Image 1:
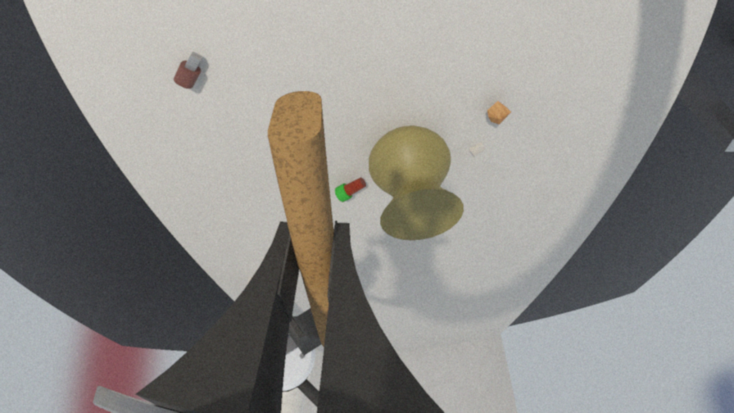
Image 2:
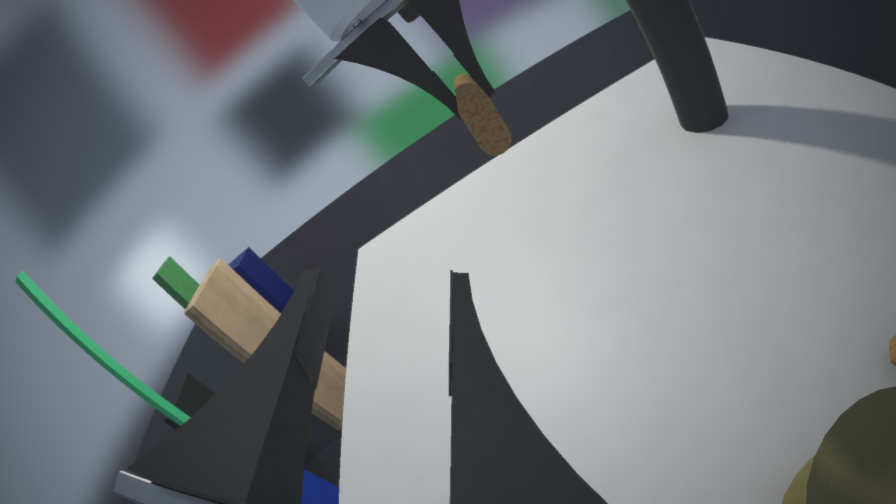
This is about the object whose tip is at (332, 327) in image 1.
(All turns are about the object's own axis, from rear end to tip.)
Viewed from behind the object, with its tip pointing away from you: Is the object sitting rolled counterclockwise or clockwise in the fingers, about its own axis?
counterclockwise
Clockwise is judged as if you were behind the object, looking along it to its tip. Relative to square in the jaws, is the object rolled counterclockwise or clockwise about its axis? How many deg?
counterclockwise, 6 degrees
